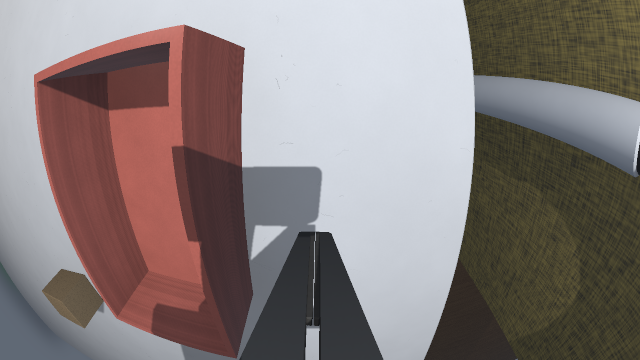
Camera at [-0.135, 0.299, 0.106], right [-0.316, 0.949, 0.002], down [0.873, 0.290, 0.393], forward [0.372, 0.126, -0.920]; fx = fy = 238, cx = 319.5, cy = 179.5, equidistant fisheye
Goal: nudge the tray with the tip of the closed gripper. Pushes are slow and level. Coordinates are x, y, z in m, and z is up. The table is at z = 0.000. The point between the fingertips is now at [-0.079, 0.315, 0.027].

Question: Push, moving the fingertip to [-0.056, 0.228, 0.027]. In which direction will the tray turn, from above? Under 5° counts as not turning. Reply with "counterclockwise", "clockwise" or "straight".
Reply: straight

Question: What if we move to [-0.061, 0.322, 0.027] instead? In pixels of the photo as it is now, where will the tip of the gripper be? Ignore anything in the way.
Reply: [318, 269]
